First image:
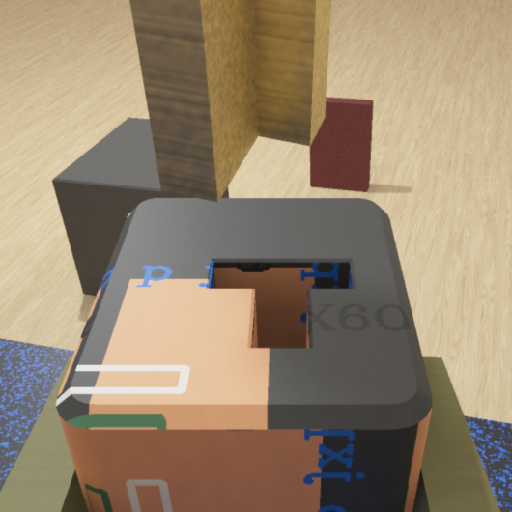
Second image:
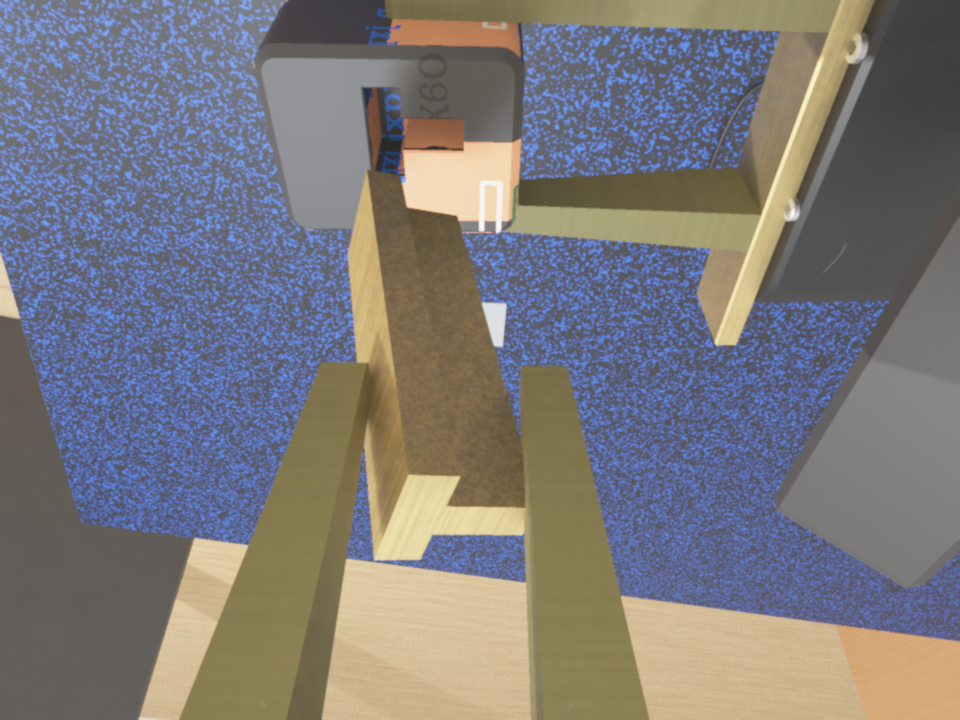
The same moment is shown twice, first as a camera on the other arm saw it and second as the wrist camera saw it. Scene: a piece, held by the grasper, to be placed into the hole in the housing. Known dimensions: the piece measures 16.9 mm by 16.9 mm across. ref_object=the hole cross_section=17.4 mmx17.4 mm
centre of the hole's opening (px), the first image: (281, 299)
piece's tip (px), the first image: (222, 146)
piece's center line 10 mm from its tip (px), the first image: (214, 49)
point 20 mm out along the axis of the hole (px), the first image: (279, 133)
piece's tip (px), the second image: (405, 221)
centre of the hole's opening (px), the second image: (416, 135)
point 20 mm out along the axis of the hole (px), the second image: (407, 198)
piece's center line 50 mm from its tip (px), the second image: (450, 457)
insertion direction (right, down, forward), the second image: [0.01, -0.73, 0.68]
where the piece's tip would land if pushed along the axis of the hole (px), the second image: (414, 163)
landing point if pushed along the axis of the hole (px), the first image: (232, 295)
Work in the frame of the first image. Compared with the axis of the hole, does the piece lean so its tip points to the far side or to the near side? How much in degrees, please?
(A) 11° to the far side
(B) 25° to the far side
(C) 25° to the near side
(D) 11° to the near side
A
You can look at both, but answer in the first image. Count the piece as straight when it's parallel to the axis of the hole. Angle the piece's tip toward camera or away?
toward
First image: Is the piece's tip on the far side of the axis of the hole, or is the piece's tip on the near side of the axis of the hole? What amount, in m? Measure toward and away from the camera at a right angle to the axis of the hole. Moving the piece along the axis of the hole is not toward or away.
far side, 0.001 m
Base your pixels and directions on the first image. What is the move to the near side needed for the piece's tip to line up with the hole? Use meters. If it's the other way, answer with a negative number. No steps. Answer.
0.001
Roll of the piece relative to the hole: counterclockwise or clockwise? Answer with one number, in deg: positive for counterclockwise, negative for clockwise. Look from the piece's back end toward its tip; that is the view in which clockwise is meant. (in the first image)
-17
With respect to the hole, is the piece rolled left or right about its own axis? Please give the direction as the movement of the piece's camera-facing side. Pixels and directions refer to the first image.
left
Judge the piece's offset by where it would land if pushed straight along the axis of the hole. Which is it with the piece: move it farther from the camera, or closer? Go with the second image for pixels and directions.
Move it closer to the camera, 6 mm.
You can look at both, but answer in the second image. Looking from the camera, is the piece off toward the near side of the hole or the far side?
Far side
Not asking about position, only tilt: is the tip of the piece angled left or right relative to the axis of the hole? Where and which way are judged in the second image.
left
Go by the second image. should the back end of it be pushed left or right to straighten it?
left
